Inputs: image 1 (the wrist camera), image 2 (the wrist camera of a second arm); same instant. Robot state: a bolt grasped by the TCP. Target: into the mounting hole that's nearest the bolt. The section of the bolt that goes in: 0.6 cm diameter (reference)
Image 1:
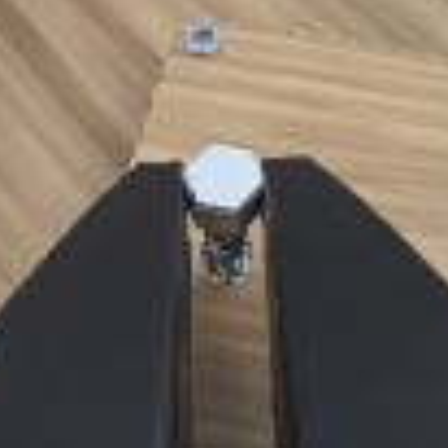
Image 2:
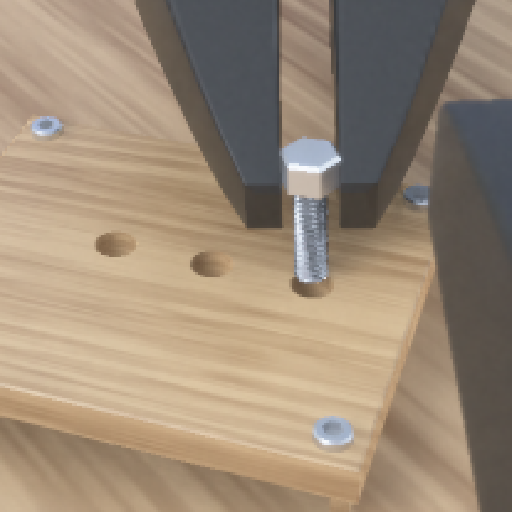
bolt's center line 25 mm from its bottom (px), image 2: (310, 155)
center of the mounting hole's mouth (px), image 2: (312, 284)
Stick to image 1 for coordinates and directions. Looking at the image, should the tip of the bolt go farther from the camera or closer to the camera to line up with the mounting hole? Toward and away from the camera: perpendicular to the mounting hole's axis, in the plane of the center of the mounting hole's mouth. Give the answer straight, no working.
farther
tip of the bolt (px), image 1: (227, 266)
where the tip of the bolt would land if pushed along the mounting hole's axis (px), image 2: (311, 274)
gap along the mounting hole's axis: 0.03 cm
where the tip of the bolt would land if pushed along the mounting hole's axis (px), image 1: (228, 267)
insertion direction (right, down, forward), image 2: [0.03, 0.86, 0.51]
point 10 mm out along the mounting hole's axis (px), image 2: (313, 238)
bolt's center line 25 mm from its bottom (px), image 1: (223, 178)
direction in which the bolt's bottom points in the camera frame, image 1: [0.03, 0.55, 0.84]
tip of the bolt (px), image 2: (311, 273)
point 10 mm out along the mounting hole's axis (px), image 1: (222, 217)
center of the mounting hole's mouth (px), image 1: (226, 250)
